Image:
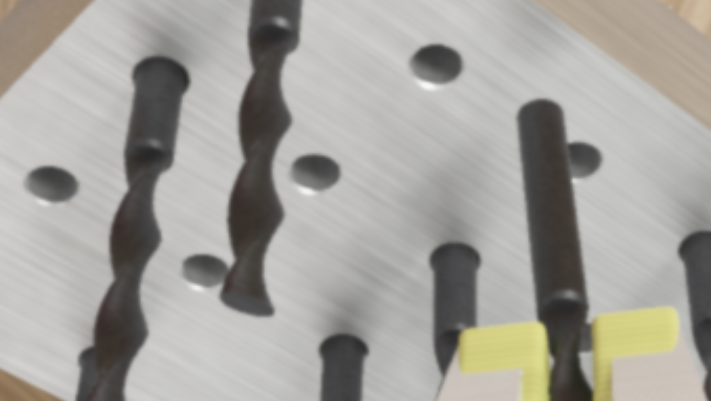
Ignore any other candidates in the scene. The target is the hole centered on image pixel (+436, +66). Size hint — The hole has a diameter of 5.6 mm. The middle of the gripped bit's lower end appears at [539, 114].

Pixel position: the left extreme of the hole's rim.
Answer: [410, 67]

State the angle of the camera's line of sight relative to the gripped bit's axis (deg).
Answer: 41°

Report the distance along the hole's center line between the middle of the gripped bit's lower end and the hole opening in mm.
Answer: 6.8 mm

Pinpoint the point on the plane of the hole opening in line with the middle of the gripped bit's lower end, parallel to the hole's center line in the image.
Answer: [538, 72]

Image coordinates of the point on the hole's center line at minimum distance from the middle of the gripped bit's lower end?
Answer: [436, 108]

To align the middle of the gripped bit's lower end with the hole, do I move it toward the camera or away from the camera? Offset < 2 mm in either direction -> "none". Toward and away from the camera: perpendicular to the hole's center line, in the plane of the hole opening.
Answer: none

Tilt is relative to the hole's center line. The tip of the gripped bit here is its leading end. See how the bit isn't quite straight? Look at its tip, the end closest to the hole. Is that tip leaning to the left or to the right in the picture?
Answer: Left

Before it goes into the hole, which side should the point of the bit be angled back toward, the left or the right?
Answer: It should be angled back toward the right.
